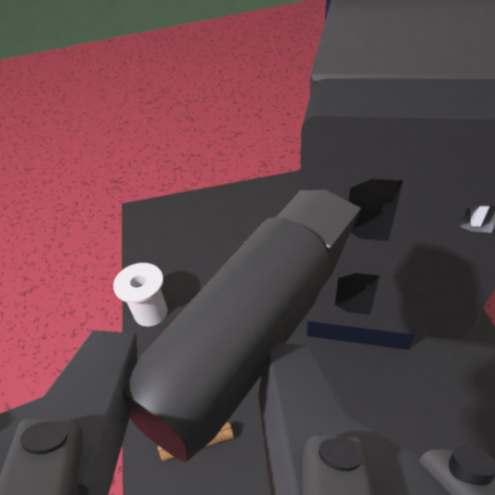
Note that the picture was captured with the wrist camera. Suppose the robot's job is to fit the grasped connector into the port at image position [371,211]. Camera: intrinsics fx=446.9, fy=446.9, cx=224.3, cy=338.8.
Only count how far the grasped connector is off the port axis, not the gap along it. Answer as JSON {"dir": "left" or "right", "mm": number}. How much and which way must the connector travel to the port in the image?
{"dir": "right", "mm": 10.8}
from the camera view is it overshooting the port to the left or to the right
to the left
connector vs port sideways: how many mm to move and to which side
10.8 mm, right
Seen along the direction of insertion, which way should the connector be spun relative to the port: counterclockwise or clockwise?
It should be spun counterclockwise.
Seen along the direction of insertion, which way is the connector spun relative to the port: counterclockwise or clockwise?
It's spun clockwise.
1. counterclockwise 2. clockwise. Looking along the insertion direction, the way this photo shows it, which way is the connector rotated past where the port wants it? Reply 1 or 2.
2
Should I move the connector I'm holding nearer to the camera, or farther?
I should move it farther.
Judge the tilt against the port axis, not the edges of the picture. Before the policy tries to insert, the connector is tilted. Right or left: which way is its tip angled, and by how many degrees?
Right, 22 degrees
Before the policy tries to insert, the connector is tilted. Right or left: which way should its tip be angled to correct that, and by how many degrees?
Left, 22 degrees
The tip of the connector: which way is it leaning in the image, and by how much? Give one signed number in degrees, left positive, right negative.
-22°
